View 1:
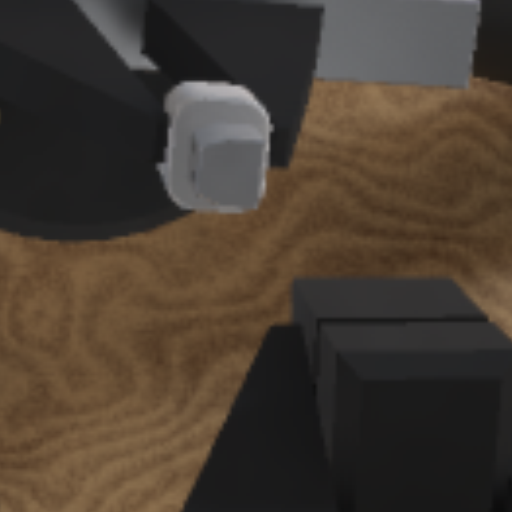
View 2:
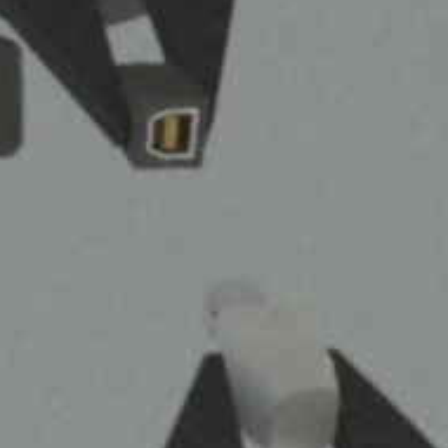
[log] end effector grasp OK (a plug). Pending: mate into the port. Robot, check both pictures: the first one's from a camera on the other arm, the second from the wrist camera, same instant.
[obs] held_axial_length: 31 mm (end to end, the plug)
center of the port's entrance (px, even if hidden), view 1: x=368, y=358
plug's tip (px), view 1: x=230, y=173
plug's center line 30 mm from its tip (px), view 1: x=204, y=131
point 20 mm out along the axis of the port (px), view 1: x=330, y=300
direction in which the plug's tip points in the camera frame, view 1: [0.00, 0.22, -0.98]
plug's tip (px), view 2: x=225, y=301
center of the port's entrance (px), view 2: x=172, y=134
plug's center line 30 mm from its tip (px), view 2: x=300, y=418
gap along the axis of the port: 51.6 mm
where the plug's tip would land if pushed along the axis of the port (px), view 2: x=137, y=167
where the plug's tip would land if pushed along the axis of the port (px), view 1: x=297, y=282

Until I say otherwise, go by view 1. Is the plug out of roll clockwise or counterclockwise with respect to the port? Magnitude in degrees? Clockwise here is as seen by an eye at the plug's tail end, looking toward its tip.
counterclockwise, 5°

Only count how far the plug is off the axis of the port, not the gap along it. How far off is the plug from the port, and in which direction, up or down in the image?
6.8 mm up

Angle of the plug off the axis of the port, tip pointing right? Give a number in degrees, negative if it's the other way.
0

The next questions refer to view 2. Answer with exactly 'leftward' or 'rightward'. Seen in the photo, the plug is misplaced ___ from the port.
leftward
